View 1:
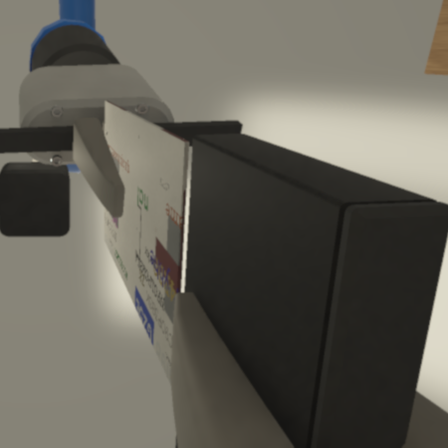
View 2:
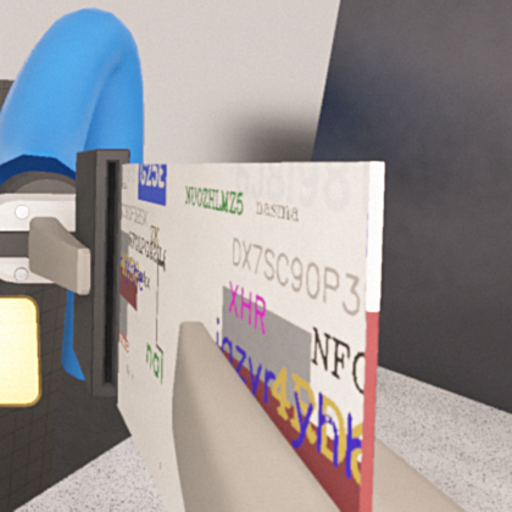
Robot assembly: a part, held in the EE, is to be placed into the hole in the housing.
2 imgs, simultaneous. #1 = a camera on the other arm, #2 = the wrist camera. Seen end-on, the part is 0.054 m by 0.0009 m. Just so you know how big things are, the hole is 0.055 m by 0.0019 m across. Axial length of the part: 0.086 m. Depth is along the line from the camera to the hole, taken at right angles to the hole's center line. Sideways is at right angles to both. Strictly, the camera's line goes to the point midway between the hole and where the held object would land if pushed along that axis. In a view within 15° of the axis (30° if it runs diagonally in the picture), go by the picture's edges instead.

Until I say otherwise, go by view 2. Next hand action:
It's lined up and straight, so slide it straight in.
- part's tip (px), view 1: (180, 274)
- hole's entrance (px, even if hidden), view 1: (206, 309)
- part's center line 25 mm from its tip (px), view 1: (147, 229)
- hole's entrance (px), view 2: (110, 274)
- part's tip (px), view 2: (122, 285)
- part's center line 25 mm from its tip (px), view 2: (151, 315)
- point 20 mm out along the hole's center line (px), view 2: (128, 292)
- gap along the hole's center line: 0.0138 m
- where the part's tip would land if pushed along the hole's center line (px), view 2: (110, 274)
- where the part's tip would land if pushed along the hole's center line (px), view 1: (206, 309)
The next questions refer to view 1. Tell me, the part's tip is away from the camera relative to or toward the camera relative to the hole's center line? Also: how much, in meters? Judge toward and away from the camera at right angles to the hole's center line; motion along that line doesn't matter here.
0.0000 m
